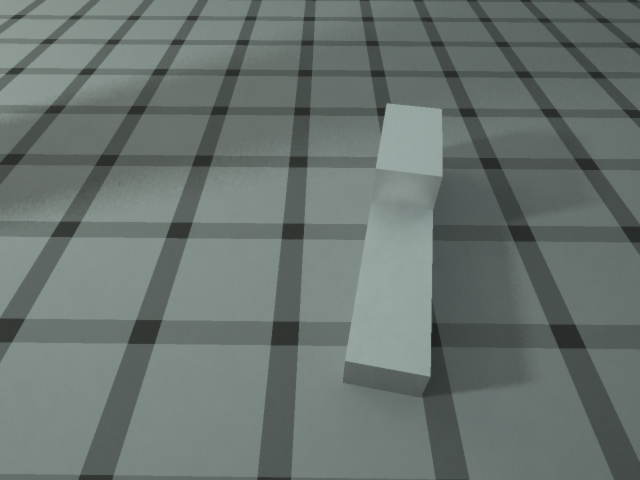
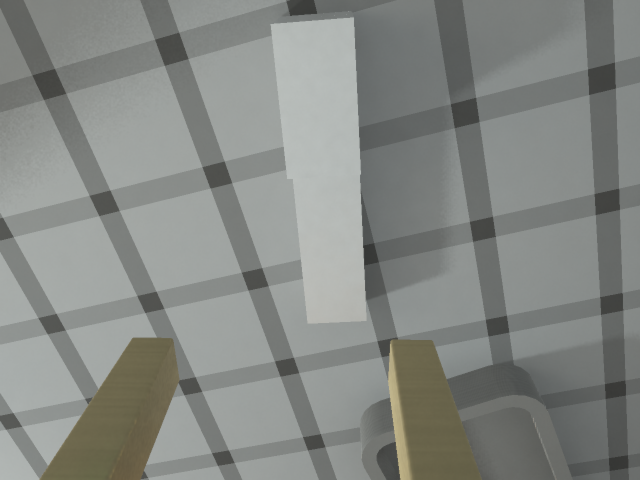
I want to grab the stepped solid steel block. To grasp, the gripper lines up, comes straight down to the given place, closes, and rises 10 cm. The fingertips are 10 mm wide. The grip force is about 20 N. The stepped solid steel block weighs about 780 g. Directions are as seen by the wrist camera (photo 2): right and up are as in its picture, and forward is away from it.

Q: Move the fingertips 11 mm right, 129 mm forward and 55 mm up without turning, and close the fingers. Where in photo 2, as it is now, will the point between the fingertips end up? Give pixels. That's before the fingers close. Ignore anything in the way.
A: (329, 160)

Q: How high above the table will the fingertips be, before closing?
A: 16 mm

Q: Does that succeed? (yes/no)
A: yes

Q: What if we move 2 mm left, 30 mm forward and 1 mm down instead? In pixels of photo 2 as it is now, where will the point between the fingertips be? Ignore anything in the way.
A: (283, 335)

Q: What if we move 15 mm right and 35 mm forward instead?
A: (354, 330)

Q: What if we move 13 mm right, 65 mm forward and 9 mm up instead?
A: (338, 282)

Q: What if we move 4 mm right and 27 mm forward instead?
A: (307, 335)
